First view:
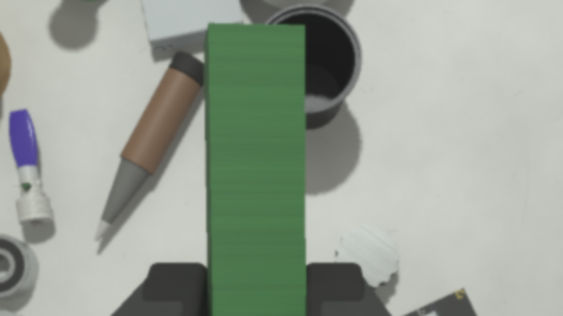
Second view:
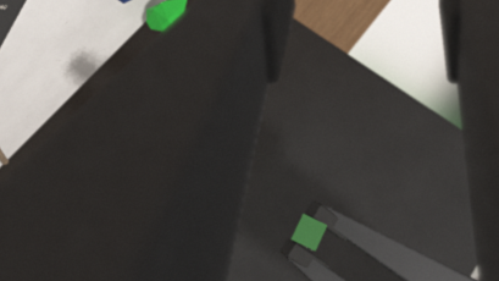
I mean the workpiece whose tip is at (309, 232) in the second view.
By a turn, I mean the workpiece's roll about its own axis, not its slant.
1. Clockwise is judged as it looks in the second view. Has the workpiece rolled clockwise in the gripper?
no
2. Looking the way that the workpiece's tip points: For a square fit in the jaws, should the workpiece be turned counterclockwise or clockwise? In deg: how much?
8 degrees counterclockwise
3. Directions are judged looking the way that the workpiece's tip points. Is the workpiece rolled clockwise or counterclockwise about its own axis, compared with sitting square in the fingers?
clockwise
